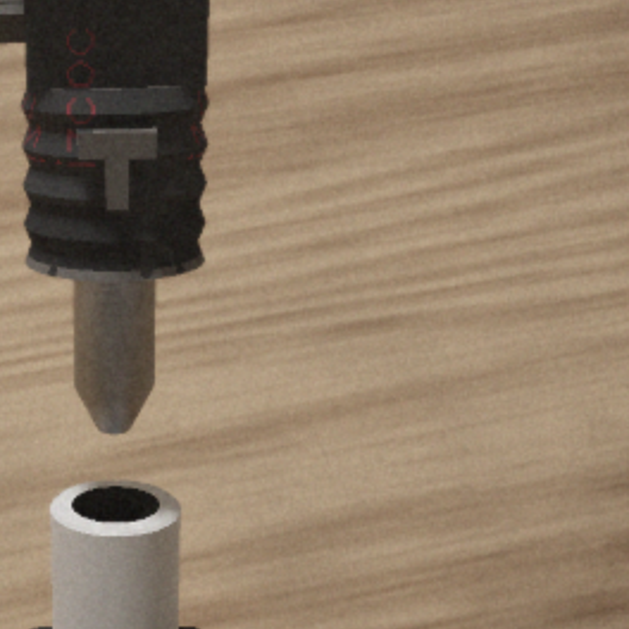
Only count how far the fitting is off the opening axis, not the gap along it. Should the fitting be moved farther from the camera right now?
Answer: No
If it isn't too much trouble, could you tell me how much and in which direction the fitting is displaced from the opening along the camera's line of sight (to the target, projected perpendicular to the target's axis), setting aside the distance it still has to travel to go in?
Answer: 1.8 mm away from the camera
